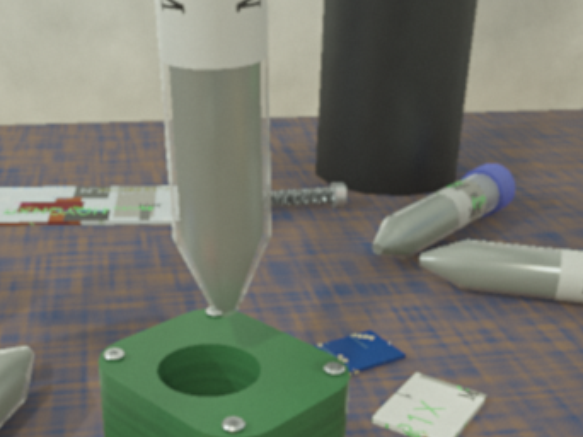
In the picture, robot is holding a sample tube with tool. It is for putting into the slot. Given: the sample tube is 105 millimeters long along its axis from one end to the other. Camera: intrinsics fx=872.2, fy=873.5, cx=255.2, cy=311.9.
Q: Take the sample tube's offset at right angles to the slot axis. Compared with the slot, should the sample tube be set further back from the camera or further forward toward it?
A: Further back
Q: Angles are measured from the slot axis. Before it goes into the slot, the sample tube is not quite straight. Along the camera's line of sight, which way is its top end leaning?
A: Toward the camera
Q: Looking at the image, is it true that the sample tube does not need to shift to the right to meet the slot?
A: Yes
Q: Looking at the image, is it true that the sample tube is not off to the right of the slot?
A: No
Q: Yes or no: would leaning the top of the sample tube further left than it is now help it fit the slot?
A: no
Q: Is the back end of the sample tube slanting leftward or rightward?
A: It slants leftward.
